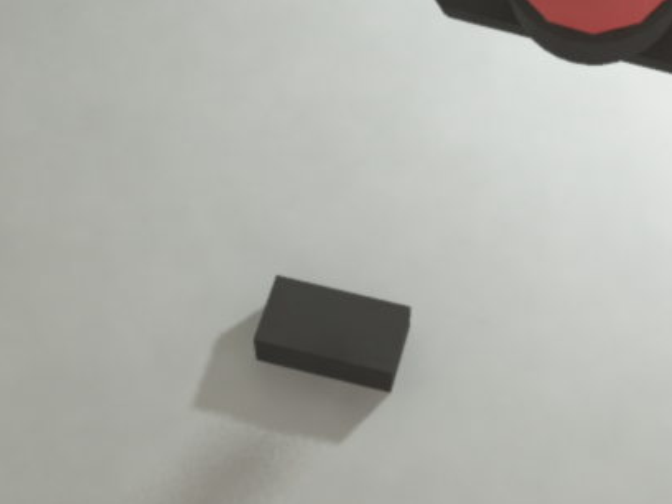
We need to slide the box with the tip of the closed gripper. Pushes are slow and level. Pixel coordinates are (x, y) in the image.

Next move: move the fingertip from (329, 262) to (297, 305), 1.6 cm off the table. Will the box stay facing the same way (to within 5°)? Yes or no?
No
